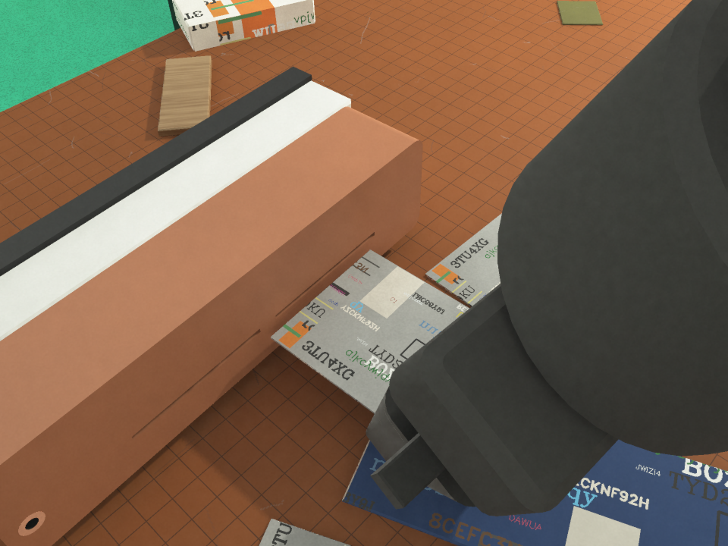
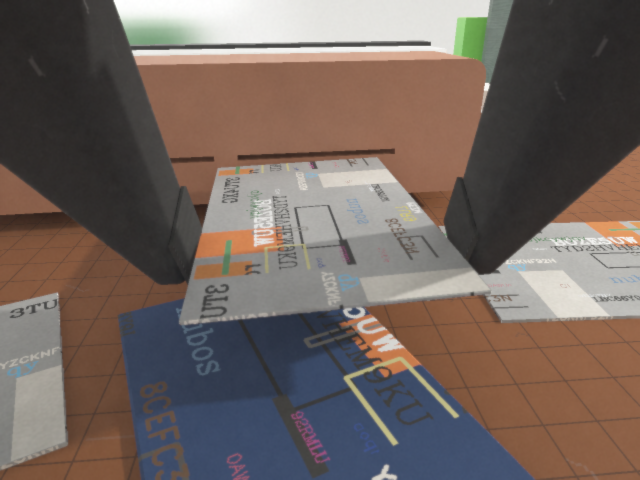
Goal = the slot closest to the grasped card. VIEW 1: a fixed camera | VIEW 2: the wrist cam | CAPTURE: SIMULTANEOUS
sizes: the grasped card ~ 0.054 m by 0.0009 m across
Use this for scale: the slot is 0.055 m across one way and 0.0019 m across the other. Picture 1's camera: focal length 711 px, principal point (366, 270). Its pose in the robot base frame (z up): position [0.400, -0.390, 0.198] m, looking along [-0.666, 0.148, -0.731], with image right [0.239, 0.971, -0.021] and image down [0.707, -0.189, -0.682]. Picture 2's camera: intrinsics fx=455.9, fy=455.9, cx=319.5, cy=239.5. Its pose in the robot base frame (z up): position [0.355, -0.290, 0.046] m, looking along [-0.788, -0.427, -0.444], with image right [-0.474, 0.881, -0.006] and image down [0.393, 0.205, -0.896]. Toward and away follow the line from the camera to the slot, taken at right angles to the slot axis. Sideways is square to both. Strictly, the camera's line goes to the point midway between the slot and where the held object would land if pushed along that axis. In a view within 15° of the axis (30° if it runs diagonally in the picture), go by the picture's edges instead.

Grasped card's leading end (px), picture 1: (322, 291)
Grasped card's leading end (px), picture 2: (298, 163)
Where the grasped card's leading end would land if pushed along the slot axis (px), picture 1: (315, 287)
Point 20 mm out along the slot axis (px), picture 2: (326, 172)
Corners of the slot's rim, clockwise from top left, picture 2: (238, 155), (393, 148), (393, 153), (239, 160)
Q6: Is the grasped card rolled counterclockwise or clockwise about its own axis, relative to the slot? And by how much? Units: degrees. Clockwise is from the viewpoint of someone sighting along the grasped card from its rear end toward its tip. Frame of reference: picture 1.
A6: Counterclockwise, 1.5 degrees
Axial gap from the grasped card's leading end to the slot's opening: 3.6 mm
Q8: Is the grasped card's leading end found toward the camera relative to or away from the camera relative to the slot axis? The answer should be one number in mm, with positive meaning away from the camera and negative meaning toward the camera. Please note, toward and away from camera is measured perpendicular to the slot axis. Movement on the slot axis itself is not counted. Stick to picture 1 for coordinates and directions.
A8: -2.1
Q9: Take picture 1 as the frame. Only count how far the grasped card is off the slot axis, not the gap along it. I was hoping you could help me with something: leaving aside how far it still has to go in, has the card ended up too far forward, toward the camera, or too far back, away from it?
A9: forward
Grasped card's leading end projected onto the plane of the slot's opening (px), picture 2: (297, 160)
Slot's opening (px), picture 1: (327, 273)
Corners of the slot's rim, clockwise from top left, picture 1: (276, 314), (373, 232), (373, 235), (277, 317)
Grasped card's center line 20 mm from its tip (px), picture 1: (363, 318)
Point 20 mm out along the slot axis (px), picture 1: (368, 298)
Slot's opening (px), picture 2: (317, 154)
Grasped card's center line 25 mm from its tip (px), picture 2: (306, 188)
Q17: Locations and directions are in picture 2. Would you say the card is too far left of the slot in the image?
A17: Yes
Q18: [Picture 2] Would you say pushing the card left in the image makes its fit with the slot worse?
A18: Yes
